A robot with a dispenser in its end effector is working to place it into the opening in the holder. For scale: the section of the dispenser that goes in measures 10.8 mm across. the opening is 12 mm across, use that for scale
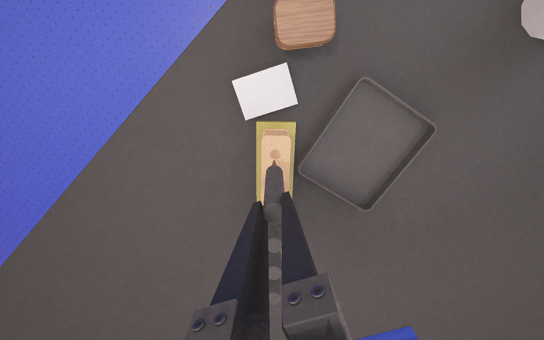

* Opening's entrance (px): [275, 154]
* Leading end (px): [274, 160]
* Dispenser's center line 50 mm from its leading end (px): [274, 177]
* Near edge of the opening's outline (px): [275, 149]
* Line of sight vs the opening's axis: 17.0°
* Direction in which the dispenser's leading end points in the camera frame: [0.00, -0.35, 0.94]
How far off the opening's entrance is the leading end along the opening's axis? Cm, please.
Can't tell exactly from this far: roughly 0 to 2.5 cm. A closer look would settle it.
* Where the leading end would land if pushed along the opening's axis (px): [274, 157]
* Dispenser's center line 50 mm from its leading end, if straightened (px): [274, 177]
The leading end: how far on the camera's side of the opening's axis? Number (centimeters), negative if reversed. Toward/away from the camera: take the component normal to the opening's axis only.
-0.4
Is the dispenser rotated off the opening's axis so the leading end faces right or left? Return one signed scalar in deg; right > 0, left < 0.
0.0
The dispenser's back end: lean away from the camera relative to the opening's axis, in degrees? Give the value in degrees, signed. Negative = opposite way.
0.0
